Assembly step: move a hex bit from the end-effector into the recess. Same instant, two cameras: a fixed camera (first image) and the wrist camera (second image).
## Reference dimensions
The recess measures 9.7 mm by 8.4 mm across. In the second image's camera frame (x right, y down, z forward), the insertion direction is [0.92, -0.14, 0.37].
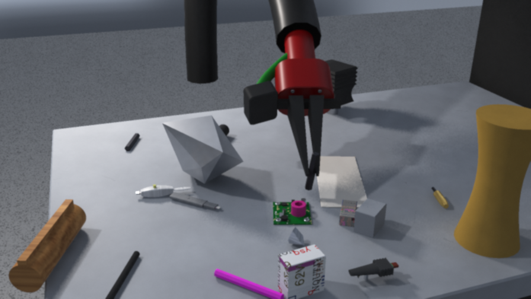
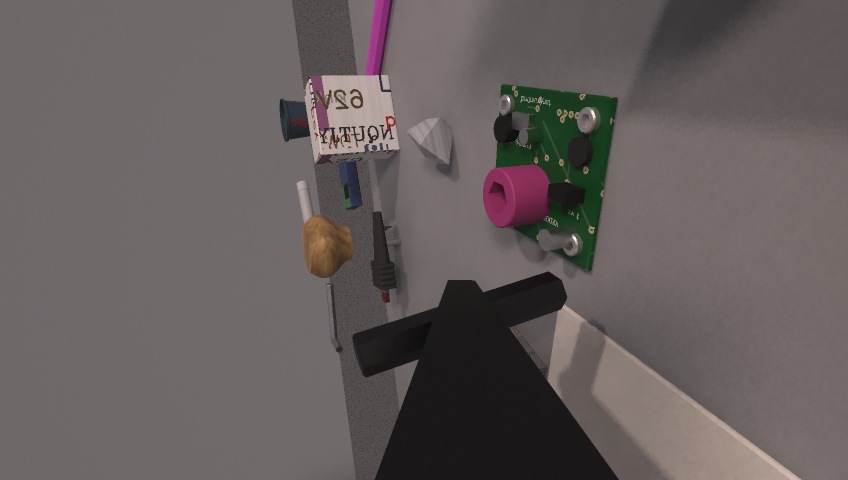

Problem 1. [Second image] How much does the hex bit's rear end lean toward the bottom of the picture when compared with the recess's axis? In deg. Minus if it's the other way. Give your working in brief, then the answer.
Tip at (557, 289)
30 mm back along its center line: (435, 330)
If it were straight, that would be at (437, 315)
The difference has a component of 16.7 px toward the bottom of the picture
At about 4.85 px/mm, that's 16.7 / 4.85 = 3.4 mm
Its rear end leans asin(3.4 / 30) = 7° that way, so its tip points toward the top of the picture
Final answer: 7
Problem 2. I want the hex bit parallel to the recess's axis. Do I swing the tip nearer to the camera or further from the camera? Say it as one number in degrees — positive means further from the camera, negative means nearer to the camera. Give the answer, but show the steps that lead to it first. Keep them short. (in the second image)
Tip at (557, 289)
30 mm back along its center line: (435, 330)
If it were straight, that would be at (437, 315)
The difference has a component of 6.2 px further from the camera
At about 1.9 px/mm, that's 6.2 / 1.9 = 3.3 mm
Its rear end leans asin(3.3 / 30) = 6° that way, so its tip points nearer to the camera
Final answer: 6
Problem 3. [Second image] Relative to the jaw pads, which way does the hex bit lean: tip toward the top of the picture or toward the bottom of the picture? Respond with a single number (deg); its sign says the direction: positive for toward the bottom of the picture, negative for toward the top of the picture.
-9
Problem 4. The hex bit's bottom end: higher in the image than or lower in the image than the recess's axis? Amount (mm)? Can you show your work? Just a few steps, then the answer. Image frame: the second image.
Tip at (557, 289), recess at (497, 198)
Gap along the axis ≈ 2.1 mm
Pushed straight in, it lands at (564, 287)
Its miss has a component of 98.5 px toward the bottom of the picture
Scale that way ≈ 3.98 px/mm
Offset = 98.5 / 3.98 = 24.7 mm
Final answer: 24.7 mm lower
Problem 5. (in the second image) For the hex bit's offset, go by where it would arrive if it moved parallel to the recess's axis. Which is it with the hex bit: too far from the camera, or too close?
Too close to the camera, 22.3 mm.
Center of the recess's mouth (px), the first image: (298, 203)
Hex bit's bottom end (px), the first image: (308, 188)
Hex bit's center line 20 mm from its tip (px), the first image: (311, 174)
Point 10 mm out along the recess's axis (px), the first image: (298, 196)
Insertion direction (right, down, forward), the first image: [0.00, 0.91, 0.42]
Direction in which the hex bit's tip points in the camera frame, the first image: [-0.15, 0.87, 0.46]
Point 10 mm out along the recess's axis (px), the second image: (464, 202)
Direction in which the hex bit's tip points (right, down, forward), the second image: [0.93, -0.26, 0.27]
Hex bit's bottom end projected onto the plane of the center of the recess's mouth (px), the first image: (308, 190)
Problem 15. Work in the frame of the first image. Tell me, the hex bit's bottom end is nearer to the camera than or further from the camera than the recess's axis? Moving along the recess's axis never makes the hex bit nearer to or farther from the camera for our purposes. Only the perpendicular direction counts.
Further
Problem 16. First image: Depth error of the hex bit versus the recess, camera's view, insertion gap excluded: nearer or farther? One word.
farther
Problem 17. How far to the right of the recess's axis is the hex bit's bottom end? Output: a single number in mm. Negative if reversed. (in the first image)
10.2
